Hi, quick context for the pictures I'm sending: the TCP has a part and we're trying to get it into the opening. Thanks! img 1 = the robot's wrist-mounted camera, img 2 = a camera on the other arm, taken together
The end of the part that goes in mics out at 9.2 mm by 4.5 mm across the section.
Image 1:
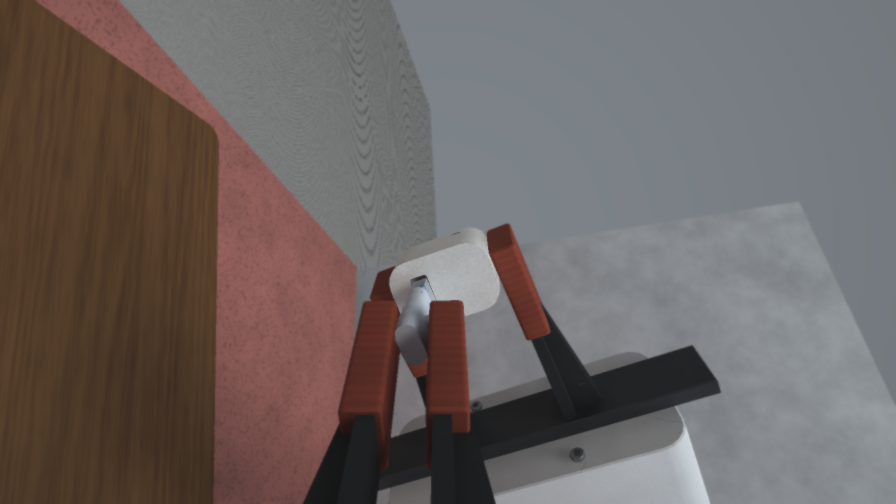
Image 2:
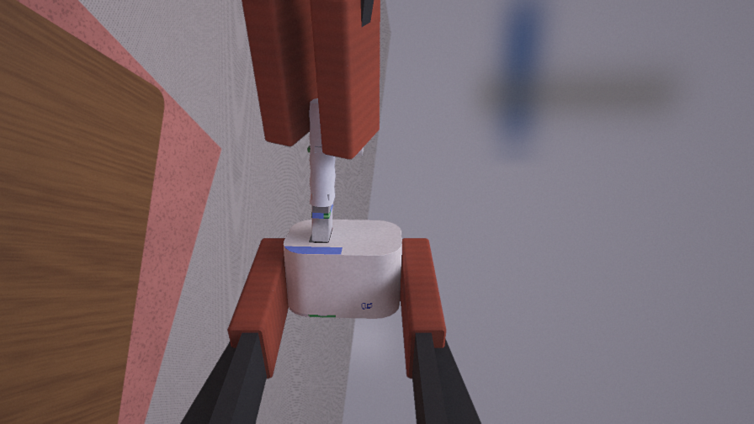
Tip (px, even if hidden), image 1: [425, 293]
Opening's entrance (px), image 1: [423, 292]
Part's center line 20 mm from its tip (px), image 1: [418, 320]
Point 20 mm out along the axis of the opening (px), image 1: [413, 320]
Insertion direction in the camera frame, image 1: [0.09, -0.26, 0.96]
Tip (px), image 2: [322, 234]
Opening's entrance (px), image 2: [321, 234]
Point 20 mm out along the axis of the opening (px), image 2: [318, 162]
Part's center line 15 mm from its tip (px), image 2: [322, 180]
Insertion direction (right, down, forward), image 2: [-0.01, 0.93, 0.37]
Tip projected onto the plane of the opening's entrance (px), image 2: [322, 235]
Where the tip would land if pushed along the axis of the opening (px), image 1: [425, 293]
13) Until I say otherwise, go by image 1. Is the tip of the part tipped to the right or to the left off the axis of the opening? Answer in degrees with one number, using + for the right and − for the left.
-1.0
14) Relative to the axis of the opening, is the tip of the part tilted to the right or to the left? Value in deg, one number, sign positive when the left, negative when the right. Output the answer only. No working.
+1.0
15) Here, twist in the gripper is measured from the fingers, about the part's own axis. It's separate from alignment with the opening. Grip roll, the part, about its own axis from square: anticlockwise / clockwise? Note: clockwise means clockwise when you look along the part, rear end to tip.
Anticlockwise
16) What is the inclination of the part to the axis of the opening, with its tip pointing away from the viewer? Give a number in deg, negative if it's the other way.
+2.3
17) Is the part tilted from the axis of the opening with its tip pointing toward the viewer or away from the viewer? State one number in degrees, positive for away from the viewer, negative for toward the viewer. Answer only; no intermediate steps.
+2.3
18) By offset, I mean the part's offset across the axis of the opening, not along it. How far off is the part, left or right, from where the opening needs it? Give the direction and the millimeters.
0.6 mm right
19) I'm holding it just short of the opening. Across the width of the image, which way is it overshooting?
To the right.
